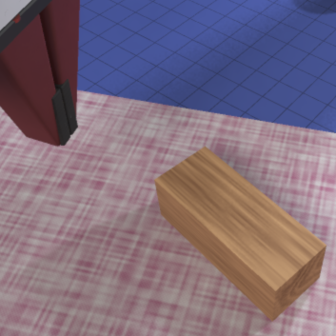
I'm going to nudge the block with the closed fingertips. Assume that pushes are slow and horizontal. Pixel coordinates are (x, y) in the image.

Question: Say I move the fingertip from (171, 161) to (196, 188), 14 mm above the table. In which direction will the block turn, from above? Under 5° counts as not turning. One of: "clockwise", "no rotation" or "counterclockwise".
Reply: no rotation
